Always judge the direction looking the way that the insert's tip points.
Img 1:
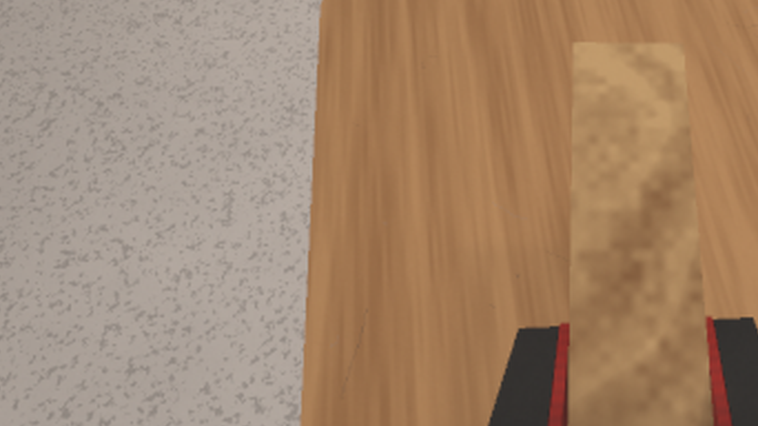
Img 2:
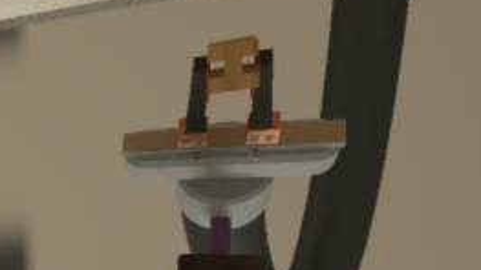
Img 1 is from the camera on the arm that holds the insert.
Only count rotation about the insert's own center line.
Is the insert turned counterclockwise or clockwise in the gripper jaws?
Clockwise
